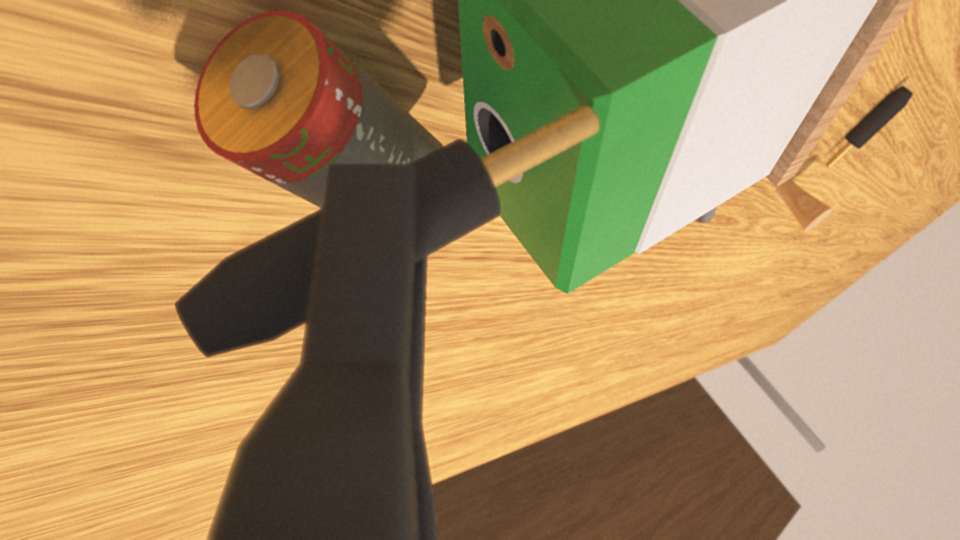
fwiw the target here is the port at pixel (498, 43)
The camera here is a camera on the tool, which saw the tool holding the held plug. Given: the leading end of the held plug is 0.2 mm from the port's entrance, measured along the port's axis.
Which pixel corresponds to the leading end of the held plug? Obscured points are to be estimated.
x=592, y=117
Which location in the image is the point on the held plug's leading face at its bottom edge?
x=597, y=127
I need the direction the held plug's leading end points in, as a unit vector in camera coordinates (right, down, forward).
[0.85, -0.48, 0.23]
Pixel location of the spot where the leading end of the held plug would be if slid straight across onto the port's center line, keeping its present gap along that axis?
x=497, y=43
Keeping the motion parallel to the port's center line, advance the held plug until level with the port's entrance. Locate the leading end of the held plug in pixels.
x=593, y=117
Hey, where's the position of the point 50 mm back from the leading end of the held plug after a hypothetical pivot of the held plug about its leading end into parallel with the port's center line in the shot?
x=241, y=308
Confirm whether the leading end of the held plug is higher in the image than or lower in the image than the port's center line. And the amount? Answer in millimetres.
lower, 15 mm
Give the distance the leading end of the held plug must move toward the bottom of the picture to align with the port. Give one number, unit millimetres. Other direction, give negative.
-15
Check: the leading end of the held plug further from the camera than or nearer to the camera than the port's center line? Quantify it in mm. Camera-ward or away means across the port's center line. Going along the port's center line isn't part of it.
nearer, 18 mm
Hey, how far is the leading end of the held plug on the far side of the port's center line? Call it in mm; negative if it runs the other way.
-18
